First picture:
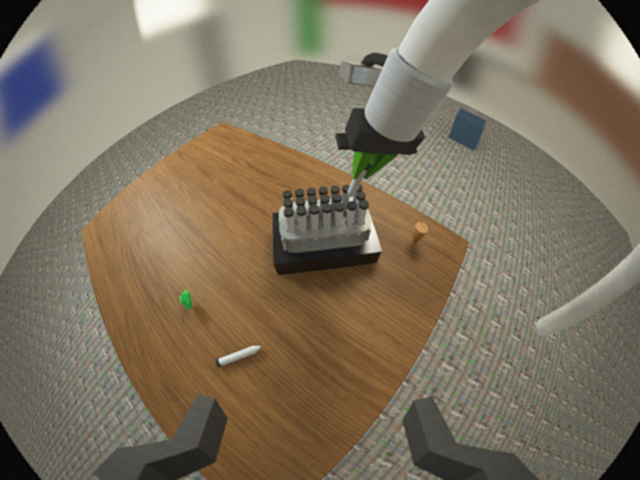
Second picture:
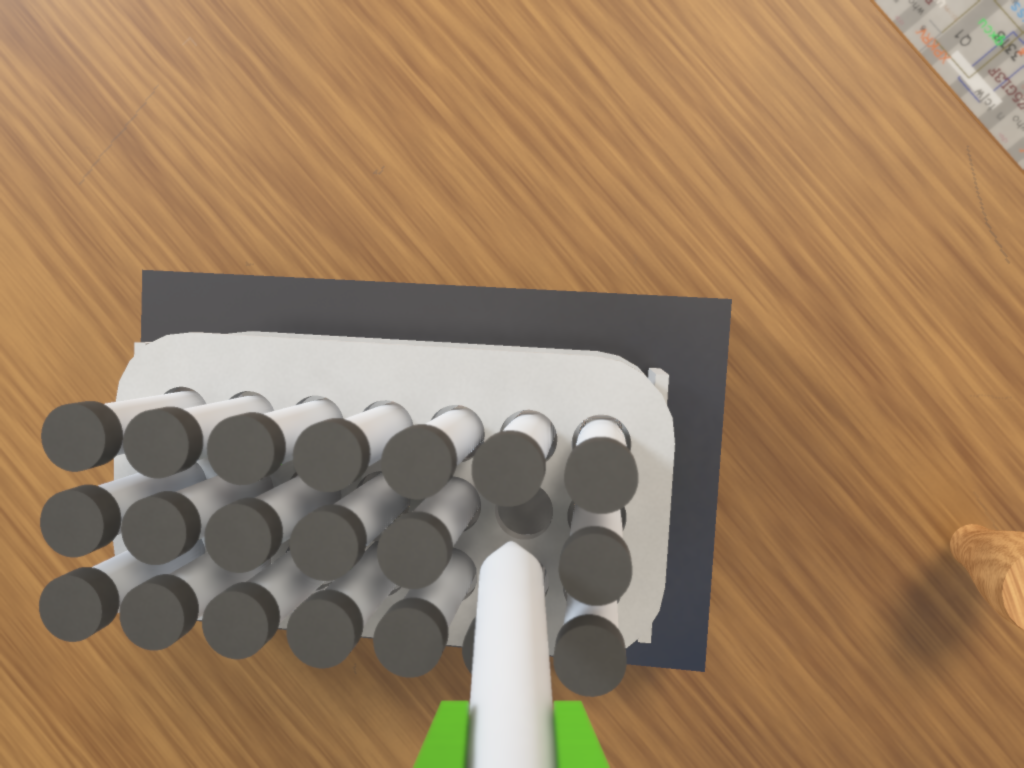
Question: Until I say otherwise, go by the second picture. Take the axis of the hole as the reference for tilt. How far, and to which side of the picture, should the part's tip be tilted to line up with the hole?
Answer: 6° to the right

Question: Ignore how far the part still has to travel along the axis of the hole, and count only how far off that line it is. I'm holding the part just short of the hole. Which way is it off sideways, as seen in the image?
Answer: Right.

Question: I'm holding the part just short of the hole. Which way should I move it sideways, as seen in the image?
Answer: Left.

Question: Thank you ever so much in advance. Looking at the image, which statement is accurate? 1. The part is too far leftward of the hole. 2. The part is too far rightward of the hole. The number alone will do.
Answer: 2

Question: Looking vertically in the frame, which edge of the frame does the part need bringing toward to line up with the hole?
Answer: The bottom edge

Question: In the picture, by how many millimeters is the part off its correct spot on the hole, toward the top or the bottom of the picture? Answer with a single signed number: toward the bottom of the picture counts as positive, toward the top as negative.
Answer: -1.6 mm

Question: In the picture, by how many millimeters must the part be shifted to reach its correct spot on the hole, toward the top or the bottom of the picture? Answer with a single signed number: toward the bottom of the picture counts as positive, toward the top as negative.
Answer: +1.6 mm

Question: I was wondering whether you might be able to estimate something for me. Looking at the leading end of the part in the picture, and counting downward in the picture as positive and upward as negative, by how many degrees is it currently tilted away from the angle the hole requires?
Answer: -13°

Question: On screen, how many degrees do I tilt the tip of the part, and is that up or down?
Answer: 13°, down
